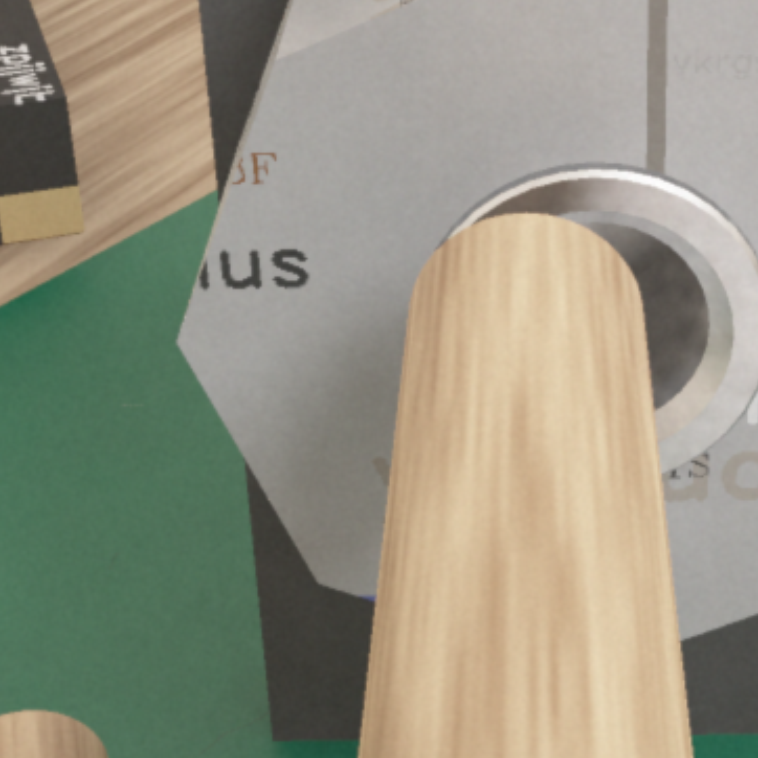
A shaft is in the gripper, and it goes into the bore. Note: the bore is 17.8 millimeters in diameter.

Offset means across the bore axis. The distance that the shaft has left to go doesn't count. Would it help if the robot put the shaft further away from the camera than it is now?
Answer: Yes
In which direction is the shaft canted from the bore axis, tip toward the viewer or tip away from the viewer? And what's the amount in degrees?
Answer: 1° away
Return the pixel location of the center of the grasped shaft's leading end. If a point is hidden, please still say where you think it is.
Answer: (525, 313)
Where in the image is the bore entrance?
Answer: (594, 338)
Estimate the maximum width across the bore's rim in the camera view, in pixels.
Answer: 233
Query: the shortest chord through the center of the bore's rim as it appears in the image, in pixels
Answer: 205
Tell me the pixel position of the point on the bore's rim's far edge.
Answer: (596, 438)
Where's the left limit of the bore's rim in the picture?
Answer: (477, 342)
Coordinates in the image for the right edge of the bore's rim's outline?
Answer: (711, 334)
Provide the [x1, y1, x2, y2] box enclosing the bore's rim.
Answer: [478, 232, 710, 438]
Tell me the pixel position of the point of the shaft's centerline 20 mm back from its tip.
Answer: (525, 458)
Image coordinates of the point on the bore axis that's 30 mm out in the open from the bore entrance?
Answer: (608, 559)
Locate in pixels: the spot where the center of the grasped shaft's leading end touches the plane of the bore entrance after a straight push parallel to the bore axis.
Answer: (525, 253)
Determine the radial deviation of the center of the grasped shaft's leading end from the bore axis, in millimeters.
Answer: 9
